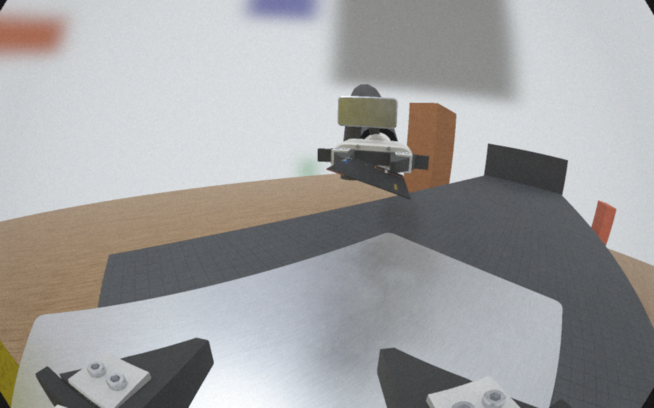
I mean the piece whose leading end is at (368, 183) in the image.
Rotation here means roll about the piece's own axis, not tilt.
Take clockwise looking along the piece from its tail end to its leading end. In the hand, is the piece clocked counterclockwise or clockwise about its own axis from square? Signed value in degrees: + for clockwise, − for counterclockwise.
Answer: -15

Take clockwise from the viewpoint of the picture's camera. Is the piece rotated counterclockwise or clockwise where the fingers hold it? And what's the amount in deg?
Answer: Clockwise, 15°

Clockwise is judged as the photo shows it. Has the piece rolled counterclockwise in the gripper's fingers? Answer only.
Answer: No
